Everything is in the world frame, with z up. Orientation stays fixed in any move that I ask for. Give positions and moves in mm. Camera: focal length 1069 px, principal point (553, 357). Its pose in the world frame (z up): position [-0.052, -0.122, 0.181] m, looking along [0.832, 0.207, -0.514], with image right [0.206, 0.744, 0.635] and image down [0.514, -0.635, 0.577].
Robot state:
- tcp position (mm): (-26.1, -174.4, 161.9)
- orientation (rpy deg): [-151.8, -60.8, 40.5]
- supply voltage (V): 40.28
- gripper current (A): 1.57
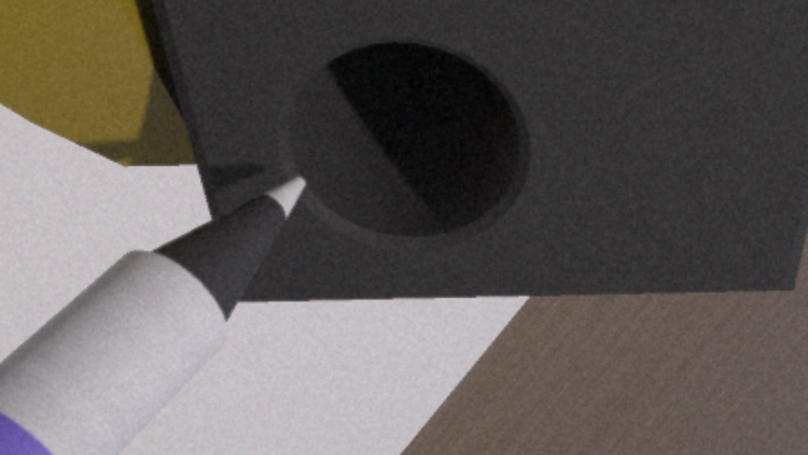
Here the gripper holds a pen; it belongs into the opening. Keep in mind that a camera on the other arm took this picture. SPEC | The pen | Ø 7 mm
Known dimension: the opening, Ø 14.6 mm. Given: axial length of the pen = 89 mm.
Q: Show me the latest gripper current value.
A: 1.57 A
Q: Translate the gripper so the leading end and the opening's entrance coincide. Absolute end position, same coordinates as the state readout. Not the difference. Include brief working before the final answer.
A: Now at (-26.1, -174.4, 161.9)
Move by (2.1, 6.4, 1.4)
x: -26.1 + 2.1 = -24.0
y: -174.4 + 6.4 = -168.0
z: 161.9 + 1.4 = 163.3
Final answer: (-24.0, -168.0, 163.3)
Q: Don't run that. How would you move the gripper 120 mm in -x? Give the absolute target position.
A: (-146.1, -174.4, 161.9)
